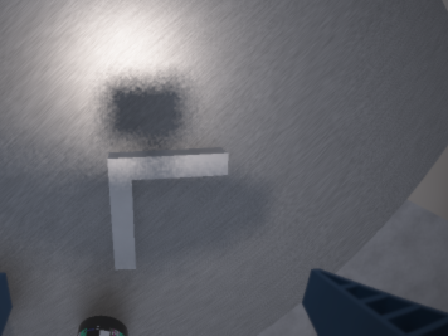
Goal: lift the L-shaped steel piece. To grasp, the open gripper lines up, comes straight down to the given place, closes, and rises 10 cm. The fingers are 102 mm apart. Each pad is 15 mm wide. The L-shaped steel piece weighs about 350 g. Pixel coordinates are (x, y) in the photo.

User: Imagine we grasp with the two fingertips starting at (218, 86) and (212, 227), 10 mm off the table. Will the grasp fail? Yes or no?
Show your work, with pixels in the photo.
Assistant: Way in: clear.
The fingers overlap it by 10 mm from their tips.
Width at the pads: 15 mm
Once gripped, the pads press on it head-on.
Weight: about 350 g
Center of mass: (146, 191), 54 mm horizontally from the middle of where it's gripped
The pads can hold that.
Answer: No
